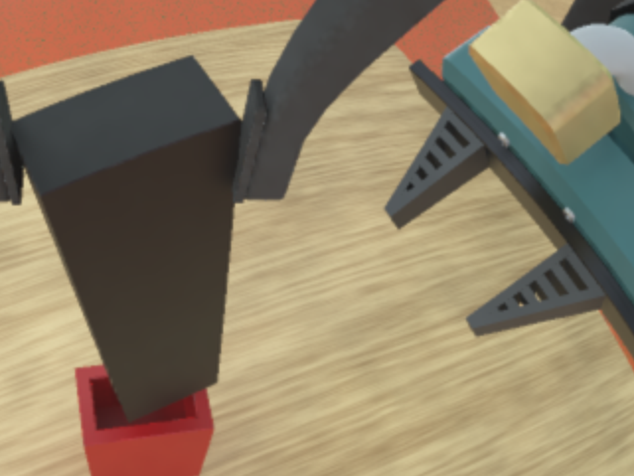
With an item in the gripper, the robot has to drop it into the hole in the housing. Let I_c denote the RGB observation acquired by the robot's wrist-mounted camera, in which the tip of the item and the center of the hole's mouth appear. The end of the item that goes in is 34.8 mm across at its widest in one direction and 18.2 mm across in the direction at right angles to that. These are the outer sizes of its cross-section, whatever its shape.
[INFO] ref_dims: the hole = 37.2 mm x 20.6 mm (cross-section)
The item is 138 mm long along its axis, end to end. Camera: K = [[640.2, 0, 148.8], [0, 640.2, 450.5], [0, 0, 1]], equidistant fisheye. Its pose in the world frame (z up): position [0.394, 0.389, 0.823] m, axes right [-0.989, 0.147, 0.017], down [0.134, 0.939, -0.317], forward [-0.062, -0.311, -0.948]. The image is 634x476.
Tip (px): [163, 381]
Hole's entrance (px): [143, 397]
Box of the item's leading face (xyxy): [109, 340, 217, 422]
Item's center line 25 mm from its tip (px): [159, 356]
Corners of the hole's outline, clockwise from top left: [90, 378], [187, 366], [197, 416], [96, 429]
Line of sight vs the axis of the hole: 23°
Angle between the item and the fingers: 6°
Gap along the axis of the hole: 9.9 mm
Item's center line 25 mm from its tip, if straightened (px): [165, 348]
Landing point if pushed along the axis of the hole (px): [162, 392]
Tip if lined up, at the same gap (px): [143, 386]

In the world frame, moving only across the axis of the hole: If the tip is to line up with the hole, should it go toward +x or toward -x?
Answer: +x

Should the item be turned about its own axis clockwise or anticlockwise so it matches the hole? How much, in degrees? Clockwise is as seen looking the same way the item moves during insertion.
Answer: 15° clockwise

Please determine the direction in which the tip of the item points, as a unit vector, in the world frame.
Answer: [-0.10, -0.09, -0.99]

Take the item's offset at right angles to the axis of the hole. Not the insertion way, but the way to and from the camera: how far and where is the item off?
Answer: 2.5 mm too far from the camera

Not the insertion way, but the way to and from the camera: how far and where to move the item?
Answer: 2.5 mm closer to the camera

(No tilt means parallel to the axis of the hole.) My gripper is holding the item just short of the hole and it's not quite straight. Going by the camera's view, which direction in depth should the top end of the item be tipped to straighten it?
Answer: Away from the camera

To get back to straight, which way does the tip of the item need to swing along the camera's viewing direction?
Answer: Toward the camera

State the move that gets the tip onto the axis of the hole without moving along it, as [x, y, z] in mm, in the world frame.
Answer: [7.3, 1.1, 0.0]

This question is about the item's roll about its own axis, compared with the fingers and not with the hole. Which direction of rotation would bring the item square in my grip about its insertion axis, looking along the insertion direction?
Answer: Clockwise
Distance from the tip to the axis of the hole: 7.3 mm
